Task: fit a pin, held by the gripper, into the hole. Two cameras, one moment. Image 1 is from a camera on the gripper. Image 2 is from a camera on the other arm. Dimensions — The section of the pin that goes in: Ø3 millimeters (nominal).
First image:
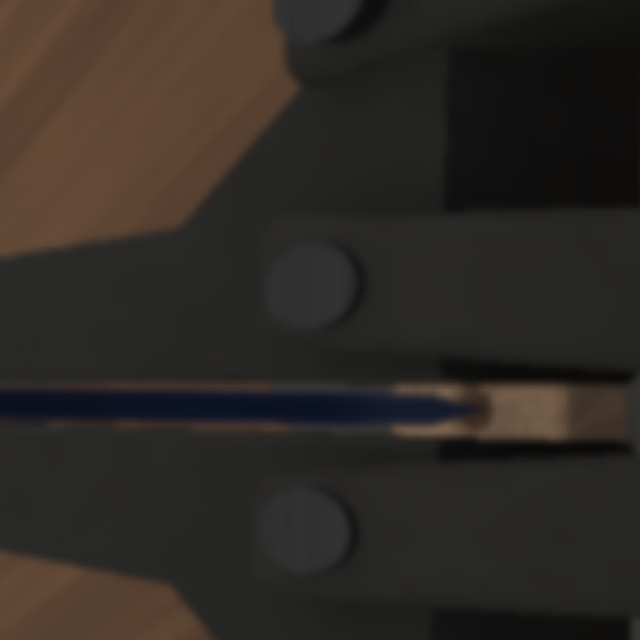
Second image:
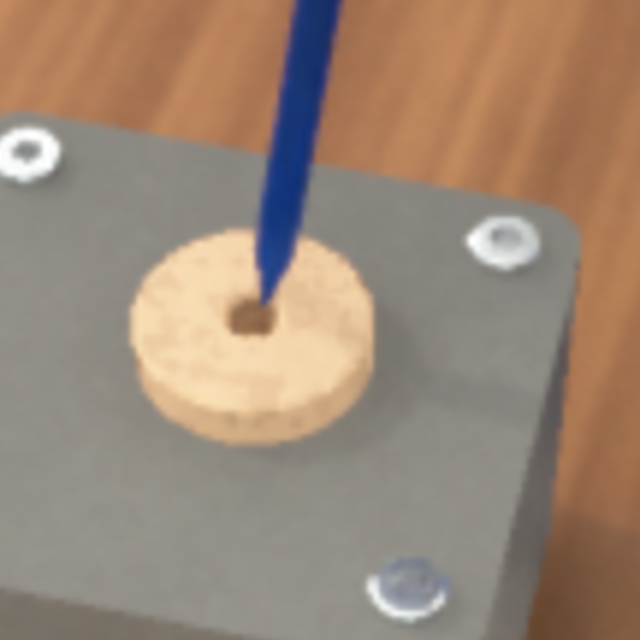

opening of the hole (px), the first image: (469, 410)
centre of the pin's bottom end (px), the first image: (479, 410)
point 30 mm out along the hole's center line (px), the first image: (40, 408)
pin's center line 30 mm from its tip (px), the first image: (119, 405)
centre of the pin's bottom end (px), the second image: (265, 304)
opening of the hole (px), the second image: (252, 315)
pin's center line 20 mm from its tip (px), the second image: (309, 51)
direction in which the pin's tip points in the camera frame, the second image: [-0.21, 0.66, 0.72]
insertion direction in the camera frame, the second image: [-0.04, 0.50, 0.86]
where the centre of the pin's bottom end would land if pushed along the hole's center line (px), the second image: (265, 306)
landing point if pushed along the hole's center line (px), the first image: (482, 410)
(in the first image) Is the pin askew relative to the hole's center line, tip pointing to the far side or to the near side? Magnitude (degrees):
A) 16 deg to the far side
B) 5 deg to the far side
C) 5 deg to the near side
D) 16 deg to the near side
A
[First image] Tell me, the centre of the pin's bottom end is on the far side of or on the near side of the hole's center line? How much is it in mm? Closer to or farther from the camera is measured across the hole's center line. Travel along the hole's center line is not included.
near side, 1.2 mm
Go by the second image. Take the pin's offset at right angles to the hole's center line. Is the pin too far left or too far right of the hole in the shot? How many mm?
Right, 0.9 mm
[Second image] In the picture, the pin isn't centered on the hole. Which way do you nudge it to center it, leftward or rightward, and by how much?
Leftward, 0.9 mm
